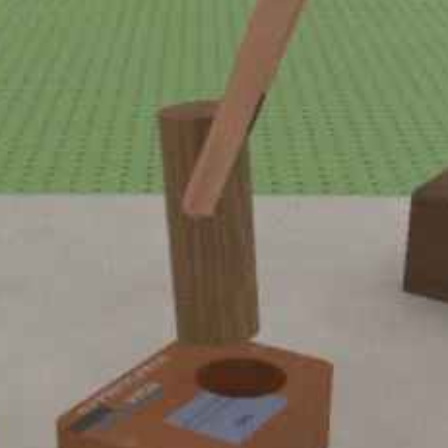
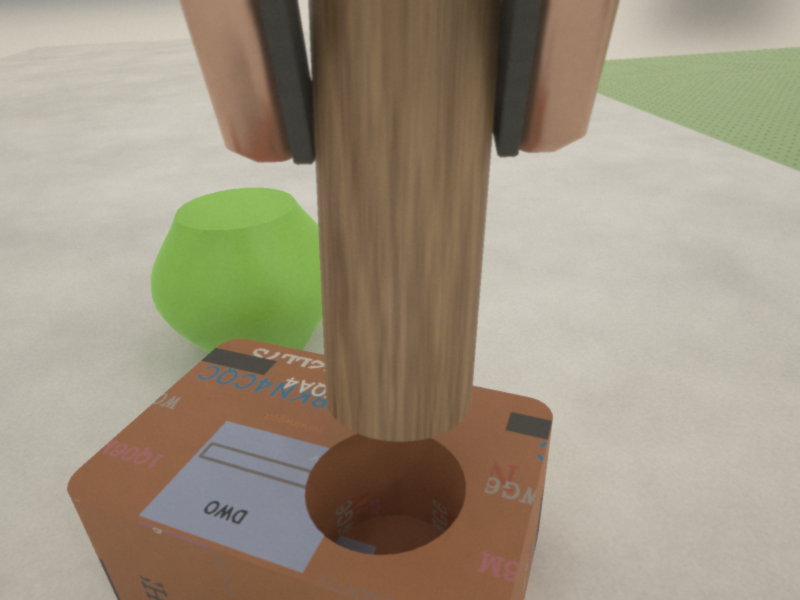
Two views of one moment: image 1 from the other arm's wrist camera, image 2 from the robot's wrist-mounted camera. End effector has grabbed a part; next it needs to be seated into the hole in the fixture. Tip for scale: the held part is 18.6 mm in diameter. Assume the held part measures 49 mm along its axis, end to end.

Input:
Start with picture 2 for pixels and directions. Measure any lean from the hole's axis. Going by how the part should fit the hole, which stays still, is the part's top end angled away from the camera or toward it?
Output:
The top end is angled 5 degrees away from the camera.
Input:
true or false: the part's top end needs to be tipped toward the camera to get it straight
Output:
true
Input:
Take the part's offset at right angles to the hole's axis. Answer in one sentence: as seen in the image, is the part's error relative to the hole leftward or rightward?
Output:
Its error is rightward.
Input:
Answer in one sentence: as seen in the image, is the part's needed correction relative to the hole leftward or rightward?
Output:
Its needed correction is leftward.
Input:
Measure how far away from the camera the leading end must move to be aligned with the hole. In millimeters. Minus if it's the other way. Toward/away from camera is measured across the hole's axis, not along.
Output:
-5.6
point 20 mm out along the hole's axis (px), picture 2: (376, 357)
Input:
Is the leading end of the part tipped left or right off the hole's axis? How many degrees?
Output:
left, 3°
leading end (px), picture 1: (218, 331)
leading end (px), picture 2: (398, 395)
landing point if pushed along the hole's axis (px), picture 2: (401, 451)
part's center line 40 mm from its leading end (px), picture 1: (205, 152)
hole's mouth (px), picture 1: (240, 377)
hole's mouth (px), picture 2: (385, 484)
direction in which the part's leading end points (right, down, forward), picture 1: [0.09, 0.91, 0.42]
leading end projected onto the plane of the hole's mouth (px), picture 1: (217, 371)
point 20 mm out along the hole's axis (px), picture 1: (243, 294)
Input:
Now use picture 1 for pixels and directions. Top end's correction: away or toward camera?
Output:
toward
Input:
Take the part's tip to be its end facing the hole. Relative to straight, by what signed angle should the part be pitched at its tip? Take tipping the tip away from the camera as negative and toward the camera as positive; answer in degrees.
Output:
-4°
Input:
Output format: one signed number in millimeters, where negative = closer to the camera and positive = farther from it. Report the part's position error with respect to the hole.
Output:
2.9
